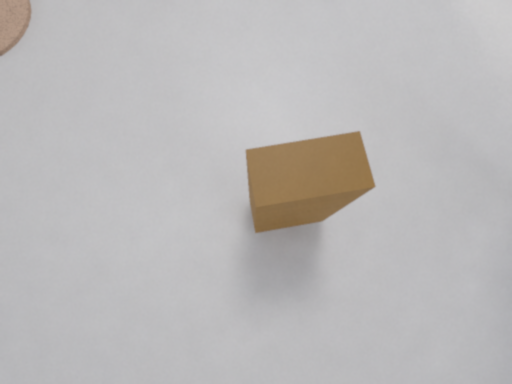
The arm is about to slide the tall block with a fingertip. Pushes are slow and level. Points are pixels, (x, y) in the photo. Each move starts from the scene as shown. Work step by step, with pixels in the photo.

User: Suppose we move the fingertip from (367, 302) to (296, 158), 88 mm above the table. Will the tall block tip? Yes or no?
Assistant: Center of mass: (294, 195)
The push is 88 mm up, and the edge of the base is 16 mm past the center of mass.
Tipping takes table friction over about 0.2, and most tables have more.
Answer: Yes

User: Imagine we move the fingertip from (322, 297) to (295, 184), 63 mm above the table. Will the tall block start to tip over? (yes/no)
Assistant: Center of mass: (294, 195)
The push is 63 mm up, and the edge of the base is 13 mm past the center of mass.
Tipping takes table friction over about 0.2, and most tables have more.
Answer: yes
